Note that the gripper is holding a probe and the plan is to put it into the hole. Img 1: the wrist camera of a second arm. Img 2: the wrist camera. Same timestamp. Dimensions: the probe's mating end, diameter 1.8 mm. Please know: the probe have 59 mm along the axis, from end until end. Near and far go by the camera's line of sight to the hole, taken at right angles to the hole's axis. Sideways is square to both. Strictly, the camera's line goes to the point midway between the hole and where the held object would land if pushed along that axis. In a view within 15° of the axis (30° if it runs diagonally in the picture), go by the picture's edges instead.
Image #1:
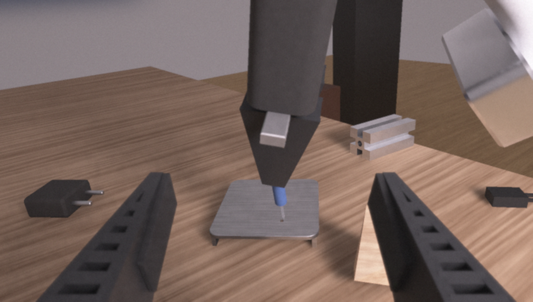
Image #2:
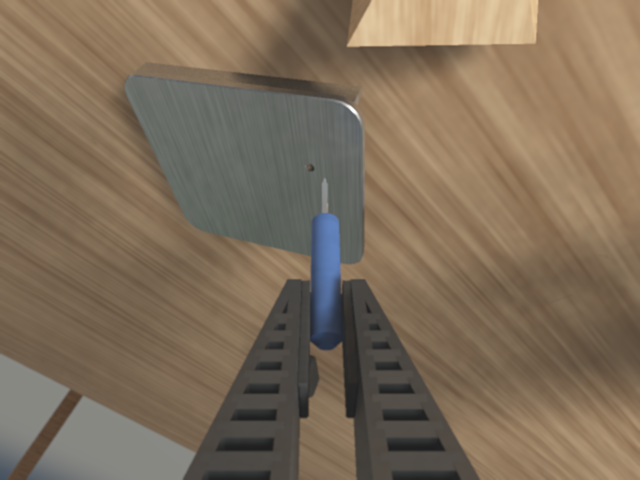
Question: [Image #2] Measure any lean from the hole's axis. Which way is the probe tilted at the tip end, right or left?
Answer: Left
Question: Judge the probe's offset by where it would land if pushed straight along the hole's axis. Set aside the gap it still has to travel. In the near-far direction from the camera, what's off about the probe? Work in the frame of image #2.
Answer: It's too near the camera.
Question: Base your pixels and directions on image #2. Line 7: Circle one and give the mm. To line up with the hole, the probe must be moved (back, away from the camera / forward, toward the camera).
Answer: Back, away from the camera, 6 mm
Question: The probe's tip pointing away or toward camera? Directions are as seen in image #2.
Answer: away
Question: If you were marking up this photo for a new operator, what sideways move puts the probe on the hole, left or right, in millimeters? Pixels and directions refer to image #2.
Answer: Left, 6 mm
